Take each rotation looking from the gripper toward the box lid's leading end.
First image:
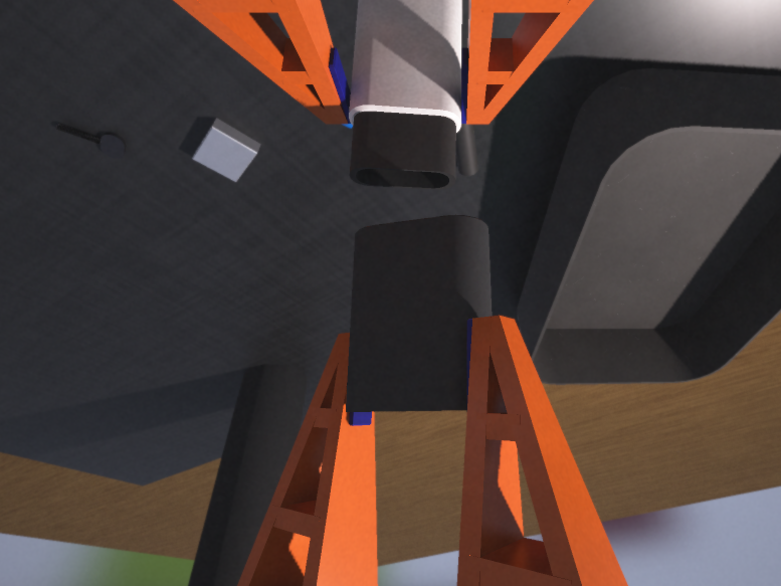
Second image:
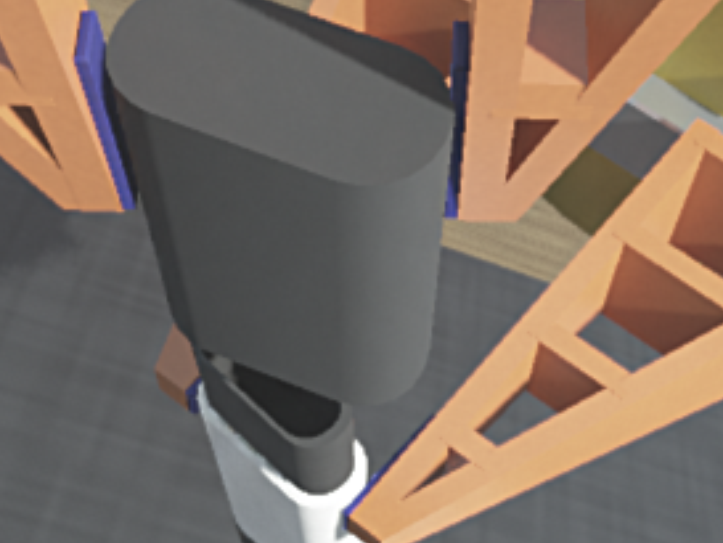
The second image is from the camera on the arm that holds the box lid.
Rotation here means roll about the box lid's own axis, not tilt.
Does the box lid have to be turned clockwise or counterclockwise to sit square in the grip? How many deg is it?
21° counterclockwise
